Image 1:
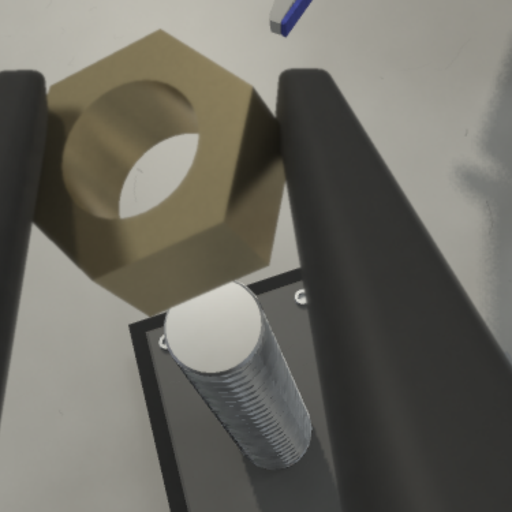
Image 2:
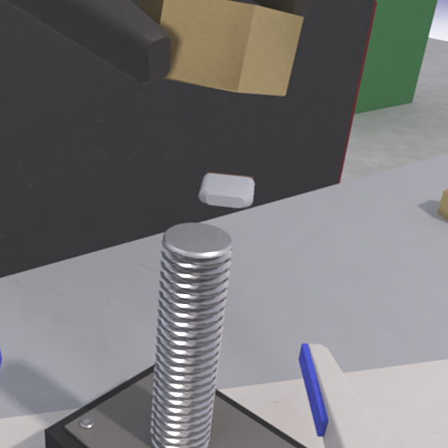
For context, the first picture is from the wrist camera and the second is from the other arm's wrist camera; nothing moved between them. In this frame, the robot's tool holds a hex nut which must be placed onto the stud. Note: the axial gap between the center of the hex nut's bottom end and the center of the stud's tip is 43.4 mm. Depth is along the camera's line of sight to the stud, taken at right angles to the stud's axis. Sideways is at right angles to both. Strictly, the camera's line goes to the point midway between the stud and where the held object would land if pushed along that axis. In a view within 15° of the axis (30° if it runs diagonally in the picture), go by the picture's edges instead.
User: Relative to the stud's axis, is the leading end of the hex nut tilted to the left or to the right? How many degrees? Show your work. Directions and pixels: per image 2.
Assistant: Leading end at [206, 81]
10 mm back along its center line: [214, 36]
If it were straight, that would be at [210, 36]
The difference has a component of 4.6 px to the right
At about 4.44 px/mm, that's 4.6 / 4.44 = 1.0 mm
Its top leans asin(1.0 / 10) = 6° that way, so its leading end points to the left
=> 6° left

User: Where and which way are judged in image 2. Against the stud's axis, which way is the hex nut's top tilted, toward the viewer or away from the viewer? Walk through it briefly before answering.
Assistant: Leading end at [206, 81]
10 mm back along its center line: [214, 36]
If it were straight, that would be at [210, 36]
The difference has a component of 1.3 px away from the viewer
At about 0.8 px/mm, that's 1.3 / 0.8 = 1.6 mm
Its top leans asin(1.6 / 10) = 9° that way, so its leading end points toward the viewer
=> Away

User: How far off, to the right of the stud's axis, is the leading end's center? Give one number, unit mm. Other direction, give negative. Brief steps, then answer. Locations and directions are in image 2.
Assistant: Leading end at [206, 81], stud at [197, 237]
Gap along the axis ≈ 43.4 mm
Pushed straight on, it lands at [192, 245]
Its miss has a component of 5.1 px to the left
Scale that way ≈ 3.71 px/mm
Offset = 5.1 / 3.71 = 1.4 mm
=> -1.4

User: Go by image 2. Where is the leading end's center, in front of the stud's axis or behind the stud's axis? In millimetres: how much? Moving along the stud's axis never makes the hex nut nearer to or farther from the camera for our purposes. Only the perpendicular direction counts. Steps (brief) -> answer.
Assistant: Image 2: leading end at [206, 81], stud at [197, 237]
Image 1: leading end at [180, 195], stud at [212, 324]
Let g be the gap along the axis, d the offset away from image 2's camera, and s the offset to the right in image 2
s ≈ -1.4 mm
In image 2 it looks 36.3 mm out along the axis: 0.89 g + 0.45 d = 36.3
In image 1 it looks 5.3 mm across the axis (right is positive): -0.9 d - 0.45 s = 5.3
Solving: g = 43.4 mm, d = -5.2 mm
=> 5.2 mm in front
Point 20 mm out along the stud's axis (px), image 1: [188, 281]
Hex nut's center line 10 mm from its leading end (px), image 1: [151, 168]
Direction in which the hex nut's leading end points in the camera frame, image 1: [0.44, 0.45, 0.77]
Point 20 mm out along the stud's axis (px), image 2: [204, 168]
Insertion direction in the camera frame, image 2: [-0.04, 0.86, 0.50]
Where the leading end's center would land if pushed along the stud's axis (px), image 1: [234, 305]

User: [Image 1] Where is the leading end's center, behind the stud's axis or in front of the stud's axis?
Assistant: Behind
